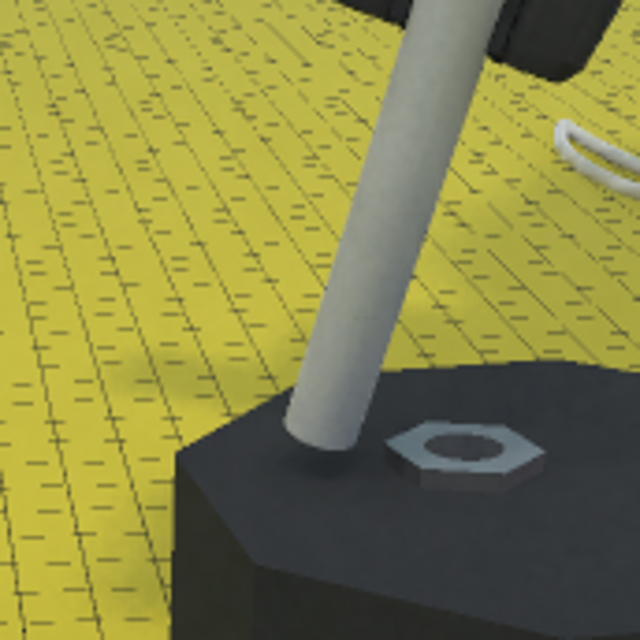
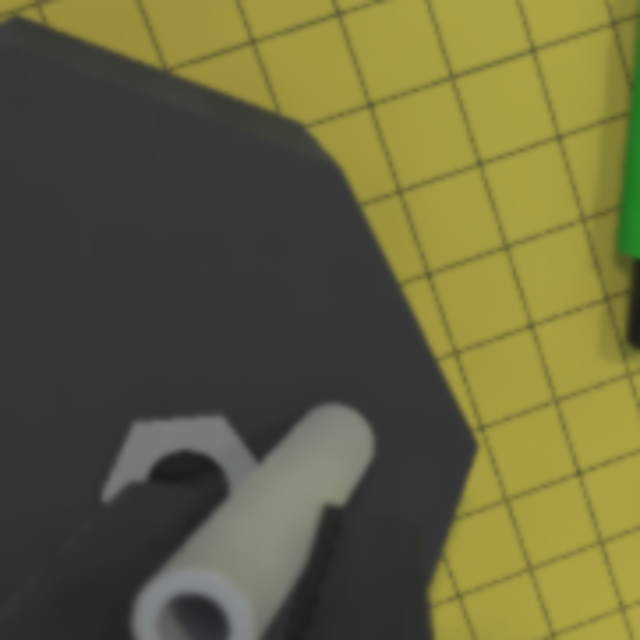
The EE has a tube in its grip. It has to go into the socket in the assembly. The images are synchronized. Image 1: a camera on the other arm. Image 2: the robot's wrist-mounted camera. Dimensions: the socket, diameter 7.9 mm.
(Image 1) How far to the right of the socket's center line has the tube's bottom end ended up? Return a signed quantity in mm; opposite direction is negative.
-14.2
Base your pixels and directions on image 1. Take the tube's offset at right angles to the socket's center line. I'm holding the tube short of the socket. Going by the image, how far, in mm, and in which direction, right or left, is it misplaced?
14.2 mm, left
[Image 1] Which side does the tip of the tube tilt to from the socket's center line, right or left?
Left
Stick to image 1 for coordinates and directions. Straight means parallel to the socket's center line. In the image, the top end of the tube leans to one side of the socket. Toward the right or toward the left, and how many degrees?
Toward the right, 13.5°
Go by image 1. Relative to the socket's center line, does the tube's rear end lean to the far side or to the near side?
Near side
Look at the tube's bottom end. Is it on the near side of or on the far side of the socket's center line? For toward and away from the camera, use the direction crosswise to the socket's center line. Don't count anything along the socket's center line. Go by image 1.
Near side
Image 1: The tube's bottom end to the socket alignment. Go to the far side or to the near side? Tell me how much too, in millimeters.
3.6 mm to the far side
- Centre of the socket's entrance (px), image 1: (464, 446)
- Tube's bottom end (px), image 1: (320, 430)
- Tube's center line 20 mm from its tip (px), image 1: (385, 230)
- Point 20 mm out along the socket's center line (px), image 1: (489, 233)
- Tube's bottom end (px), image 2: (335, 443)
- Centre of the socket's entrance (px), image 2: (187, 489)
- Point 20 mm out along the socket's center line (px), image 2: (201, 557)
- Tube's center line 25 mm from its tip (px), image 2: (296, 492)
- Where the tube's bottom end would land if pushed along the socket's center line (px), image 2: (332, 437)
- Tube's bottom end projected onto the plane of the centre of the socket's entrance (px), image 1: (319, 451)
